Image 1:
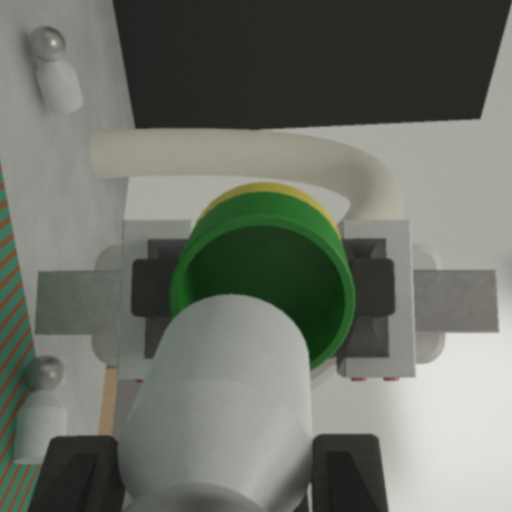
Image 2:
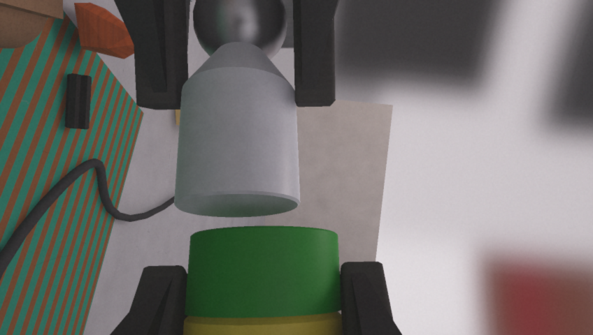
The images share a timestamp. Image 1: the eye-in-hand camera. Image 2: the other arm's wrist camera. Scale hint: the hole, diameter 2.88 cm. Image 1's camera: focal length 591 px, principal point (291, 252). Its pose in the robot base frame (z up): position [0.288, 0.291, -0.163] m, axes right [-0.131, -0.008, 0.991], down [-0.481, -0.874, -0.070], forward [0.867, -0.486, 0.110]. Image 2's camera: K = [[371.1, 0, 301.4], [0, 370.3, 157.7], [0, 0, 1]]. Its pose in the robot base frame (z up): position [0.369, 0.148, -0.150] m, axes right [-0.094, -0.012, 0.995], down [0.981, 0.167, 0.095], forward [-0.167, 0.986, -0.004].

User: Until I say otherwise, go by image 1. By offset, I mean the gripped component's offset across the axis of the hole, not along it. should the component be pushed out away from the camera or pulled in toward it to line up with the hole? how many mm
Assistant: pulled in toward the camera, 9 mm
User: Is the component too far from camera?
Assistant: Yes
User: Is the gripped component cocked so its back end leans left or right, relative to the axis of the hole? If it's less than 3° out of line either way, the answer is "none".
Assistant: none
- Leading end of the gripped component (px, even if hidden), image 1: (234, 361)
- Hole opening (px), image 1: (262, 304)
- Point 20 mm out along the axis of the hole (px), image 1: (258, 365)
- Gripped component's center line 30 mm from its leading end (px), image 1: (210, 488)
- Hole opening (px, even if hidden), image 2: (265, 235)
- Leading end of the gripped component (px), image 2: (238, 207)
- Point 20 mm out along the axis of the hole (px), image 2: (266, 151)
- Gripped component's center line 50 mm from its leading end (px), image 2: (241, 9)
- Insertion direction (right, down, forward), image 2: [0.02, 0.95, -0.32]
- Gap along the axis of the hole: 5 mm
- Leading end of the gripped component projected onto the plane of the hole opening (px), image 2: (237, 231)
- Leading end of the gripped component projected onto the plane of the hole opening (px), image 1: (236, 347)
